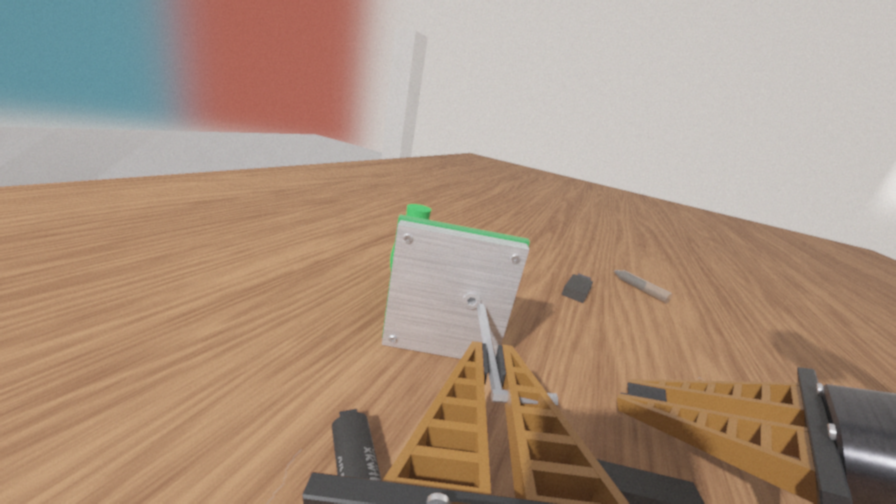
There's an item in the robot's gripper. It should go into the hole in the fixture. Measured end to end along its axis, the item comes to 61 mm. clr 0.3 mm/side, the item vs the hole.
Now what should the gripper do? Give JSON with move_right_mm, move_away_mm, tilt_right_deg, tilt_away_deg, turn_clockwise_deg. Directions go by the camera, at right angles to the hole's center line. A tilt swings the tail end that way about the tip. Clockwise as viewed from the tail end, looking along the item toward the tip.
{"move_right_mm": -4.4, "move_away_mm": -1.8, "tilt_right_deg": -3, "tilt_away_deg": -1, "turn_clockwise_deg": 5}
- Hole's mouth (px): [471, 301]
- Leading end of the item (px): [480, 306]
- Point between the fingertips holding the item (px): [490, 350]
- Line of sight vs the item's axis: 32°
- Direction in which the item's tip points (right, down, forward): [-0.01, -0.38, 0.92]
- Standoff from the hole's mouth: 3 mm
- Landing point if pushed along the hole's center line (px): [480, 303]
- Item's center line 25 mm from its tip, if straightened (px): [483, 336]
